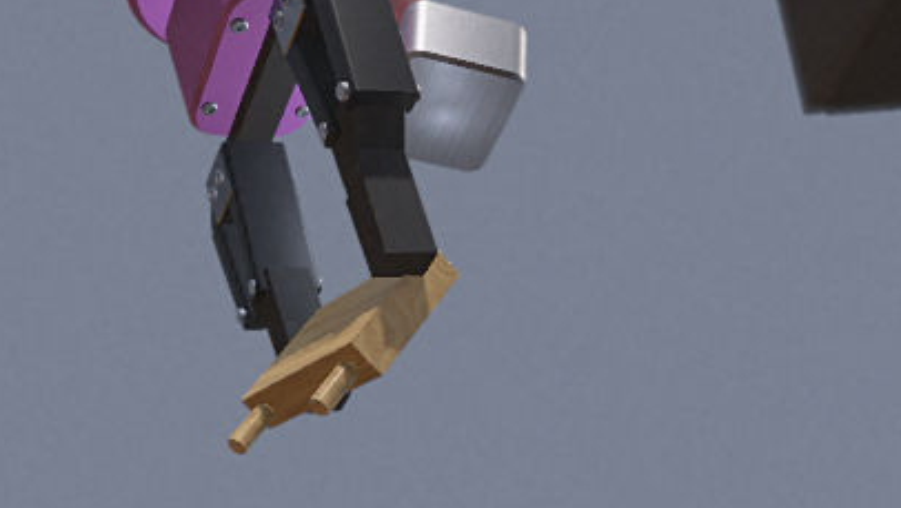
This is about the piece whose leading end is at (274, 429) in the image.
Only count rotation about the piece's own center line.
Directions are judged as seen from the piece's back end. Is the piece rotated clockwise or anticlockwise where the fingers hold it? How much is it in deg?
19° anticlockwise

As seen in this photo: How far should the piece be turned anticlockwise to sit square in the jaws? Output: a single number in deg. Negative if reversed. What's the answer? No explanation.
+19

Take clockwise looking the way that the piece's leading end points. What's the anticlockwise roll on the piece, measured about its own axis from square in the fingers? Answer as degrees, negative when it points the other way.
+19
